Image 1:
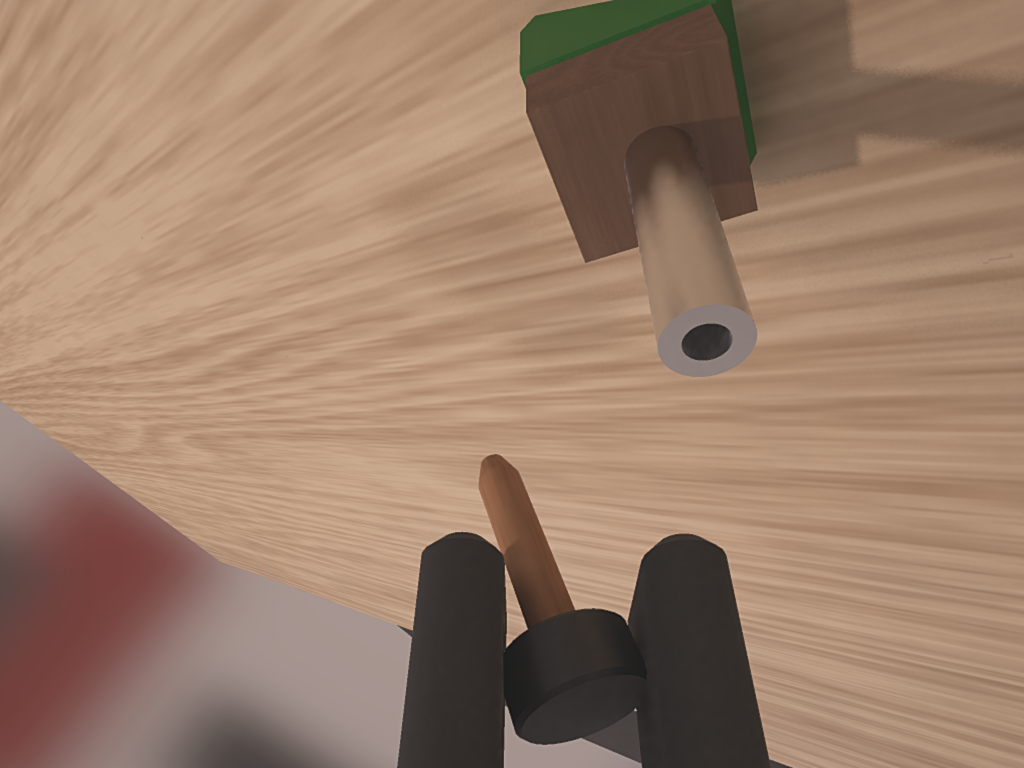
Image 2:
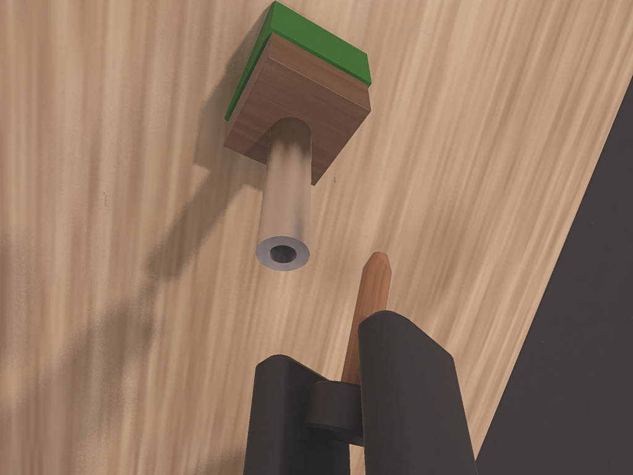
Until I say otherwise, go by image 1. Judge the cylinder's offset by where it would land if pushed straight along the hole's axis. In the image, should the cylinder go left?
No
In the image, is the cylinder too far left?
Yes
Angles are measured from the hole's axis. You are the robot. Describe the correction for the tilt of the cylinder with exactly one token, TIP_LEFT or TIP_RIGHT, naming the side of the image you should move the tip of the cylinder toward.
TIP_RIGHT
